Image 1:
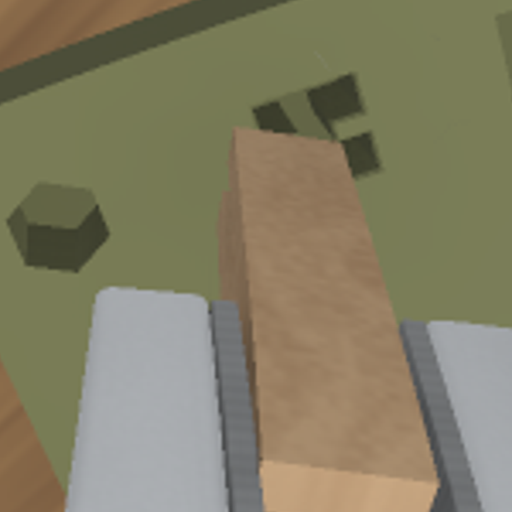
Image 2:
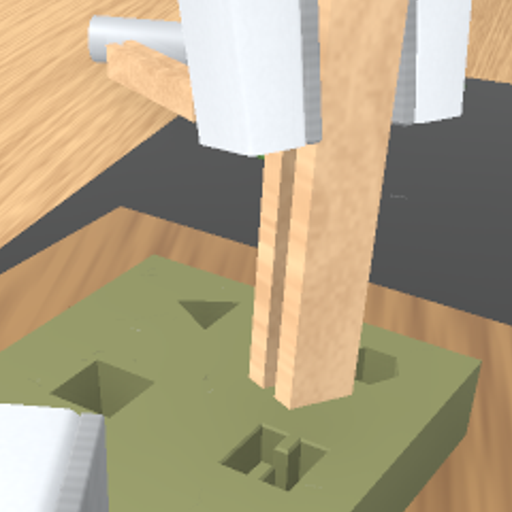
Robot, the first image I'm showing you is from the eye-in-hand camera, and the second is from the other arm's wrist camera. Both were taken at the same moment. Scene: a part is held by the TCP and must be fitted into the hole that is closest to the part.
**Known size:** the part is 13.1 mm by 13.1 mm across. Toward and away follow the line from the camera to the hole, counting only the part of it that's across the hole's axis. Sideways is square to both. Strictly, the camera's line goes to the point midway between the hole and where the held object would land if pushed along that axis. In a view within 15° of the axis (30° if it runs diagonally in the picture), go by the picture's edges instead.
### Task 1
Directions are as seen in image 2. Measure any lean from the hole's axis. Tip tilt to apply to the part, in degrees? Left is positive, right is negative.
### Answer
-2°
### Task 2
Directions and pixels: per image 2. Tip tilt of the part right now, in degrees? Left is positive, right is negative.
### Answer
+2°
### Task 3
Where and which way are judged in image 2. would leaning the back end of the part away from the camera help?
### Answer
no
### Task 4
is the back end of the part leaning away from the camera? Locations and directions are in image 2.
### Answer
yes
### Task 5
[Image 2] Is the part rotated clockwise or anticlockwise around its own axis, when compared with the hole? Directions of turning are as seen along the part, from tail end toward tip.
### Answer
Clockwise
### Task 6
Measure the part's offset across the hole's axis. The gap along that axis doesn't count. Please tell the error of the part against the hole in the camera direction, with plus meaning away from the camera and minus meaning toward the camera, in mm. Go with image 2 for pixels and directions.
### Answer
+6 mm
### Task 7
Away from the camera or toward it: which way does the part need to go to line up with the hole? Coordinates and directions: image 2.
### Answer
toward
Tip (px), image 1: (278, 183)
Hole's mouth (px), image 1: (317, 138)
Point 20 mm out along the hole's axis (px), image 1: (354, 192)
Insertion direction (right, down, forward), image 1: [0.02, -0.55, 0.84]
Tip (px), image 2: (300, 385)
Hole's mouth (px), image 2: (274, 456)
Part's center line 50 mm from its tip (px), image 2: (333, 73)
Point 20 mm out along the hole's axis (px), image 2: (279, 358)
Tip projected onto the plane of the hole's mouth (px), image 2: (296, 435)
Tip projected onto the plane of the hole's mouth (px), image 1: (263, 155)
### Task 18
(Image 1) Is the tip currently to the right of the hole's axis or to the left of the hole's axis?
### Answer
Left
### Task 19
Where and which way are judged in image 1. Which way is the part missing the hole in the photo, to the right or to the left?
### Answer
It's missing it to the left.
